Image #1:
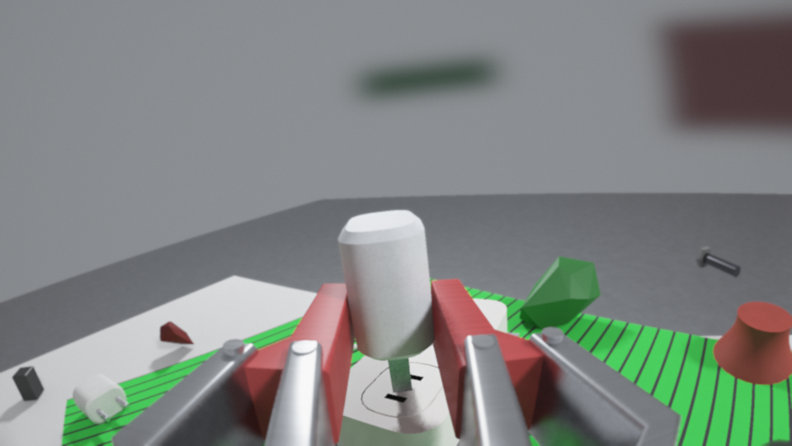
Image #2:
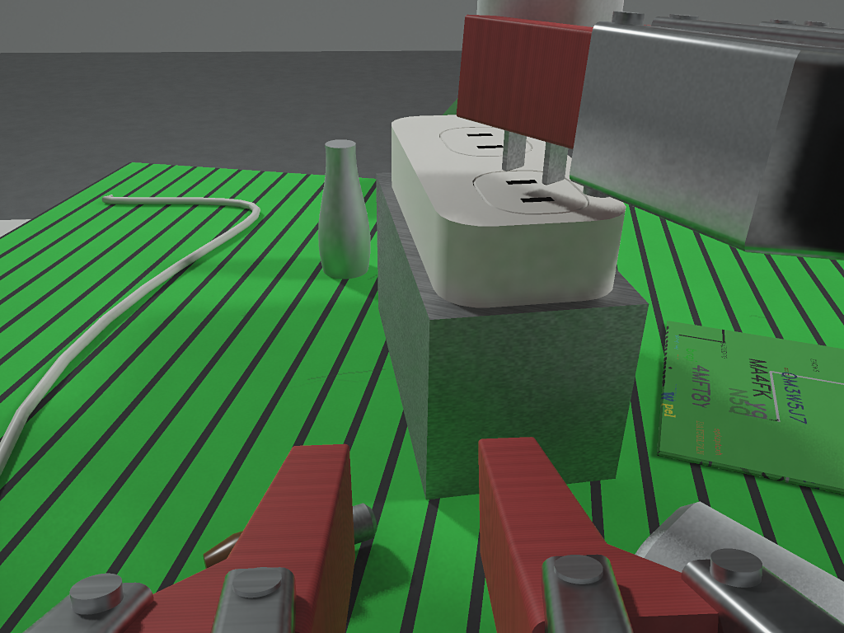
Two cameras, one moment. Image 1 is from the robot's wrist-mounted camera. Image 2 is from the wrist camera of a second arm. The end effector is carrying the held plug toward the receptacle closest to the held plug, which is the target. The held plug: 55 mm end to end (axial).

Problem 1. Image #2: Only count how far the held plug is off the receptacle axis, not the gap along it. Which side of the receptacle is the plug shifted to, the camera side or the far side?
The camera side, 1.1 mm.
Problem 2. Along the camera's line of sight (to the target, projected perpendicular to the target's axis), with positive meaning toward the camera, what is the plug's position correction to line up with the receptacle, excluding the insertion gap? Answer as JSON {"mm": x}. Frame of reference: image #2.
{"mm": -1.1}
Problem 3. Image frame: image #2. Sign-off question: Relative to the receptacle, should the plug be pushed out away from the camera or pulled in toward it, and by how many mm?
Out away from the camera, 1.1 mm
